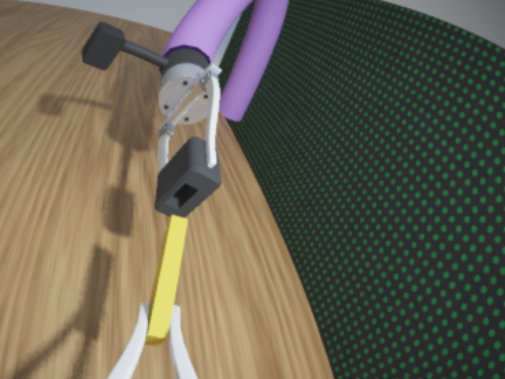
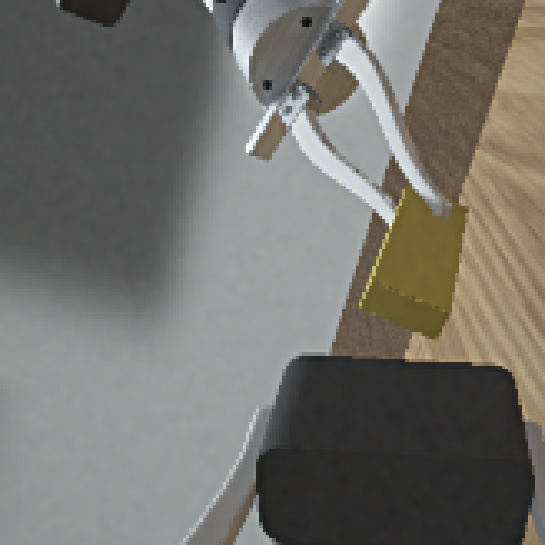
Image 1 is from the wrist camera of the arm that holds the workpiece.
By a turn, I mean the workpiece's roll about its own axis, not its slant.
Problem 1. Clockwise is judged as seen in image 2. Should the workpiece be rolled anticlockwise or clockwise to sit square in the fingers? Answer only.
clockwise
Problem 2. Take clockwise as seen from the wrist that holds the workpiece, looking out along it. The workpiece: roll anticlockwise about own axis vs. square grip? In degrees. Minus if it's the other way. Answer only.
-11
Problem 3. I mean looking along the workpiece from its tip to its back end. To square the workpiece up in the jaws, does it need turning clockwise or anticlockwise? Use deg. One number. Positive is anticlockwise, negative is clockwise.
-11
